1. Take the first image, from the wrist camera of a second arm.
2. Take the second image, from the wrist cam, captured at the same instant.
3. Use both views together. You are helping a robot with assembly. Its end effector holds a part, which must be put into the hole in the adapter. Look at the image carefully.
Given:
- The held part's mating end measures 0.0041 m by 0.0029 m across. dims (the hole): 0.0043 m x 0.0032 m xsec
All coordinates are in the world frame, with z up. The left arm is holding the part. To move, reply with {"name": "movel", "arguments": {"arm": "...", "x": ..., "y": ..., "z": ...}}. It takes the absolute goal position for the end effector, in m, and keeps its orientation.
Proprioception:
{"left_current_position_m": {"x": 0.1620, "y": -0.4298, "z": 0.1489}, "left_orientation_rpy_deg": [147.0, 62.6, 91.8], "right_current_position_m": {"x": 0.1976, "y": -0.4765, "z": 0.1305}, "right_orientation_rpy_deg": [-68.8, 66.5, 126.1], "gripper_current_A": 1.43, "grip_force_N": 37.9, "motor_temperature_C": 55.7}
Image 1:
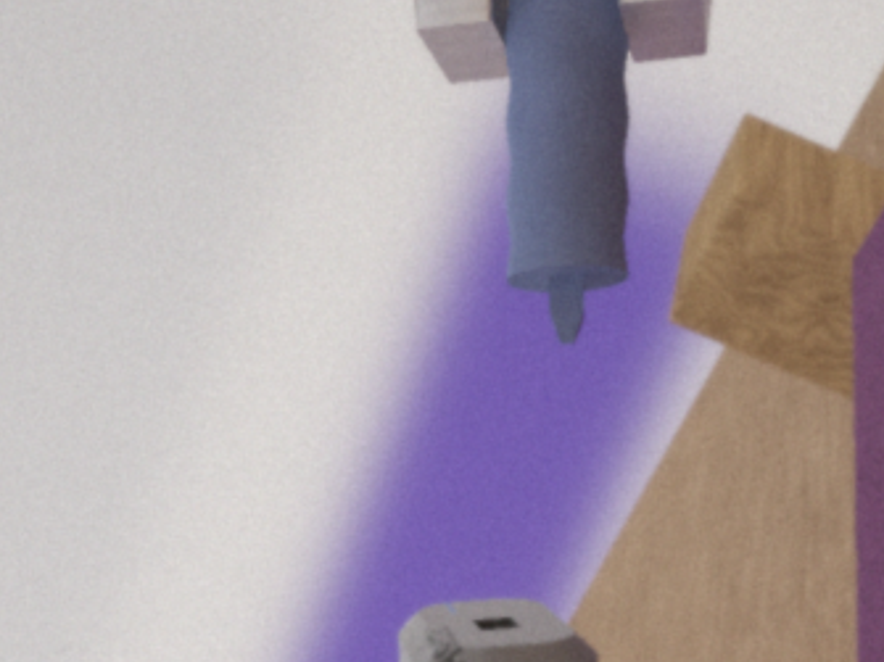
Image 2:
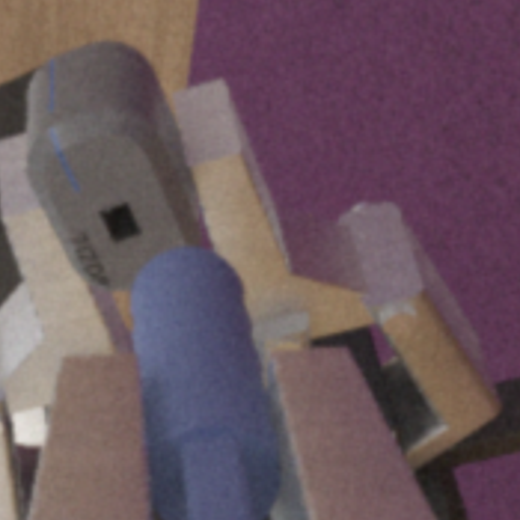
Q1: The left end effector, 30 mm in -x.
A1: {"name": "movel", "arguments": {"arm": "left", "x": 0.1320, "y": -0.4298, "z": 0.1489}}
